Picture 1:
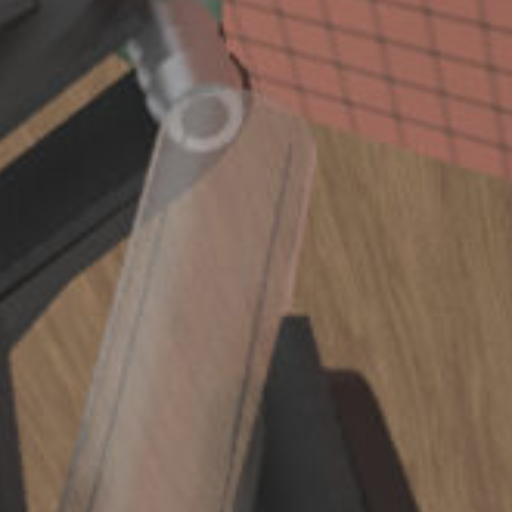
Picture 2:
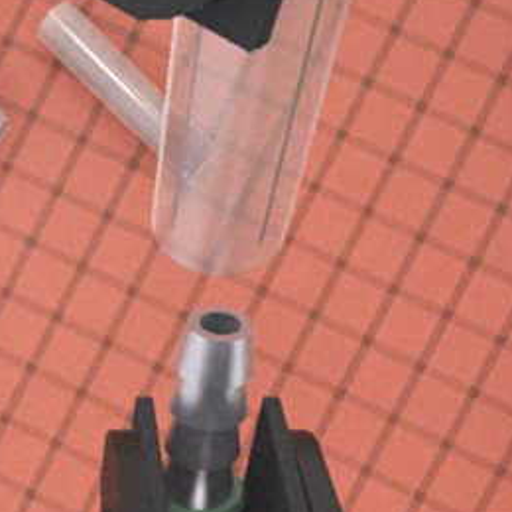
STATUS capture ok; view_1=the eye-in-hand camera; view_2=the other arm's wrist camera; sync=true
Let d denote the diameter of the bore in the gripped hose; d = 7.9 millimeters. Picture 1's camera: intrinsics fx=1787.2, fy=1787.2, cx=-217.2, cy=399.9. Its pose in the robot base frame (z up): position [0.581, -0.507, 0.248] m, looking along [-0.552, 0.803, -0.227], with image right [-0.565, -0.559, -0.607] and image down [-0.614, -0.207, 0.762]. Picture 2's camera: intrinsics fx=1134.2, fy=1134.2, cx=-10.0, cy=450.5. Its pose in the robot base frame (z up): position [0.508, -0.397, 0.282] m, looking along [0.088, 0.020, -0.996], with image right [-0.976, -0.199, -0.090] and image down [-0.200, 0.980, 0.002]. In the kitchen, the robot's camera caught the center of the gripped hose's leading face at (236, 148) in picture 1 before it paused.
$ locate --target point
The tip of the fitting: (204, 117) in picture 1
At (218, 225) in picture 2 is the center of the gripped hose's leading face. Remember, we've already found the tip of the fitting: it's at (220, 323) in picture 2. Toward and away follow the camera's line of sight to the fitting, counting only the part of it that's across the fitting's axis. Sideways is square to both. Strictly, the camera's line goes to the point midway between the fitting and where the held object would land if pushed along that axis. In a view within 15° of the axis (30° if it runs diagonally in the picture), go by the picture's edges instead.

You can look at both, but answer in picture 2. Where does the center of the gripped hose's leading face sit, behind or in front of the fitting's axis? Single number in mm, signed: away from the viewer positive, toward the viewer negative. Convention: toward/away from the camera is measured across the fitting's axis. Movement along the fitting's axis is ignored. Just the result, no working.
1

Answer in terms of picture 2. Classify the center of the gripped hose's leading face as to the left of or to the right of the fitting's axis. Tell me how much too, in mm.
1 mm left

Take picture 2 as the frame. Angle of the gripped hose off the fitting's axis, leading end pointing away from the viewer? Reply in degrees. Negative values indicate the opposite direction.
22

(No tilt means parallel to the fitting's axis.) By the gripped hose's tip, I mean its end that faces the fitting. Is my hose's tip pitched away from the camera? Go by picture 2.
Yes.
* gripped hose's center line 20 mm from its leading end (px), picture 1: (192, 342)
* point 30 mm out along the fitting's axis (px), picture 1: (292, 330)
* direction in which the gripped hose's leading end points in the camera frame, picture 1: [0.30, -0.72, 0.62]
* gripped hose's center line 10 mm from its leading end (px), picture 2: (234, 139)
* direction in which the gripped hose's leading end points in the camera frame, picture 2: [0.05, 0.48, 0.87]
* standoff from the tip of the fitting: 9 mm
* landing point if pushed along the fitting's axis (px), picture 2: (205, 313)
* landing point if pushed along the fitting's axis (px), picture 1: (213, 95)
